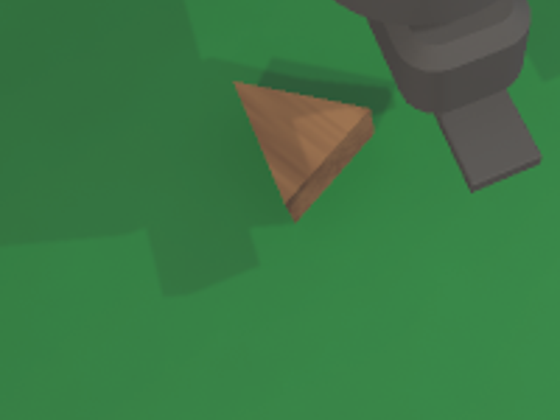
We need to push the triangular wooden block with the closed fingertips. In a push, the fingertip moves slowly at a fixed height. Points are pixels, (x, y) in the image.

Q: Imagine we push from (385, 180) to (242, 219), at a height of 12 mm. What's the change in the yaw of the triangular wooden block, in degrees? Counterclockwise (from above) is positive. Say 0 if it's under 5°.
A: -24

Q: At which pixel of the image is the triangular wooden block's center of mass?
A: (300, 141)

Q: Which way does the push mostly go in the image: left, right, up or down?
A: left
